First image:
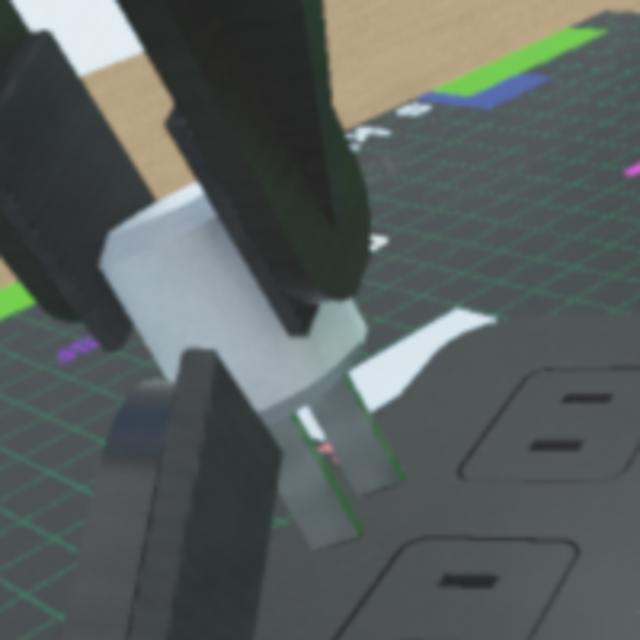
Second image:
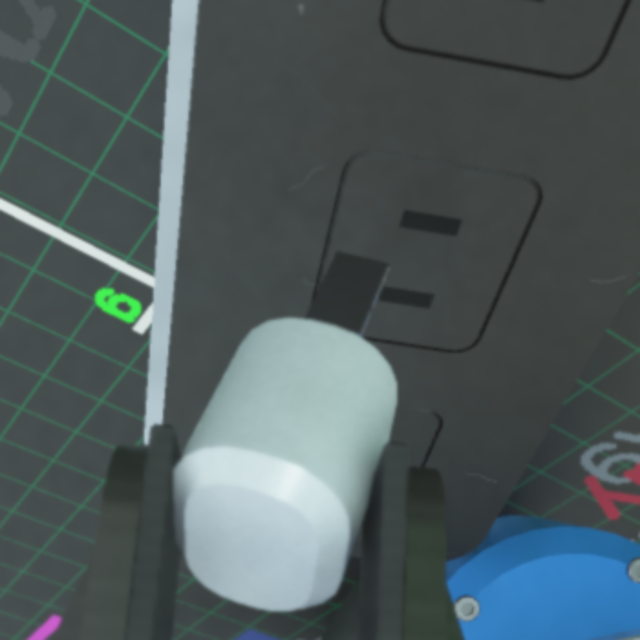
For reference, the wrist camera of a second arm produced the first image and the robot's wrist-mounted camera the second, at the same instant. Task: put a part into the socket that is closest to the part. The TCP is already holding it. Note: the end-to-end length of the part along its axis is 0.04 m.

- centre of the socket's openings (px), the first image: [447, 613]
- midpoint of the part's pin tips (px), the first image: [362, 515]
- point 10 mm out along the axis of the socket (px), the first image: [424, 544]
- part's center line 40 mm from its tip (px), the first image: [183, 199]
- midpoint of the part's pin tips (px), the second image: [356, 304]
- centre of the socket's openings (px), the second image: [417, 261]
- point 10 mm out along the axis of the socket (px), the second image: [419, 315]
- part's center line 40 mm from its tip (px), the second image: [250, 549]
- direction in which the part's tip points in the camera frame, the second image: [0.29, -0.71, 0.64]
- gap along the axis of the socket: 12.2 mm
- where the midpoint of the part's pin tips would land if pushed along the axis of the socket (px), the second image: [357, 237]
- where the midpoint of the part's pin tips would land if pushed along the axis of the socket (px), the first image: [391, 599]
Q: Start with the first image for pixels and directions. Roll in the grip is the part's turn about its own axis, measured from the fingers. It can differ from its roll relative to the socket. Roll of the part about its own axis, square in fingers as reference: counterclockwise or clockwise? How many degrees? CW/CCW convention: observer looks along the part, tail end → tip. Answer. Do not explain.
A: clockwise, 1°
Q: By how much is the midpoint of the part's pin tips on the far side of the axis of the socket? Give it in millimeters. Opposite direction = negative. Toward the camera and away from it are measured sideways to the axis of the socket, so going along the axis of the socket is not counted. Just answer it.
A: 6.8
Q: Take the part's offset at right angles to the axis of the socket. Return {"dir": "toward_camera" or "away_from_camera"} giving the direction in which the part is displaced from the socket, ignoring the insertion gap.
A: {"dir": "away_from_camera"}
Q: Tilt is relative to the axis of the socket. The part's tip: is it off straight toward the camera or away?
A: Toward, by 12°.
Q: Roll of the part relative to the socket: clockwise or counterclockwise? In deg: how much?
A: counterclockwise, 6°
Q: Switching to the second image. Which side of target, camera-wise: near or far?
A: Near.
